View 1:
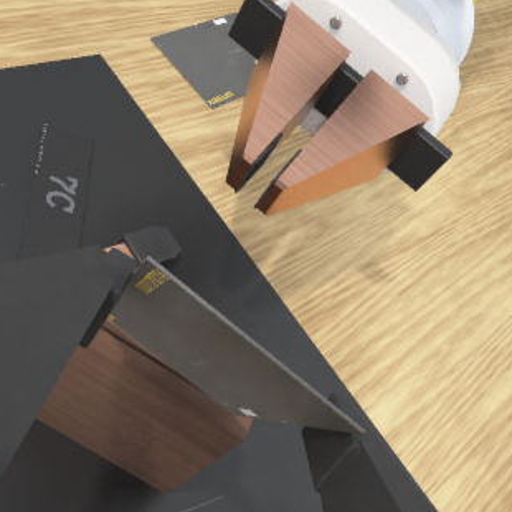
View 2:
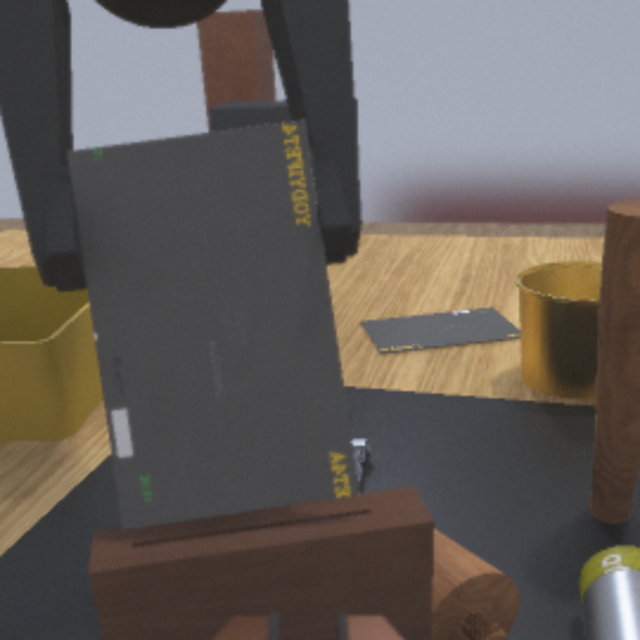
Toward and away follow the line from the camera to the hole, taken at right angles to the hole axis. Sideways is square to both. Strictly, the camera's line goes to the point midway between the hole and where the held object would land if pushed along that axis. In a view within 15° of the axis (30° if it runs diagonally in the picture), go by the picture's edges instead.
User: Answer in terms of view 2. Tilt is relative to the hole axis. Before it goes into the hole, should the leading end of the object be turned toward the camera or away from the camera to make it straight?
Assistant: away

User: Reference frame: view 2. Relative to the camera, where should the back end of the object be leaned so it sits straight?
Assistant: Toward the camera

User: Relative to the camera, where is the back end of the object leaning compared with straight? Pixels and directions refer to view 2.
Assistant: Away from the camera

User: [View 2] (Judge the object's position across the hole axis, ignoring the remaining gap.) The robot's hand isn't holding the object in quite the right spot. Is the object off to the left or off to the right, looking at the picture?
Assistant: It's off to the left.

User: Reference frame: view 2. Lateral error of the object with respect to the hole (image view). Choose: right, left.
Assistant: Left

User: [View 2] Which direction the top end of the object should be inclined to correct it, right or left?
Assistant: It should be inclined to the right.
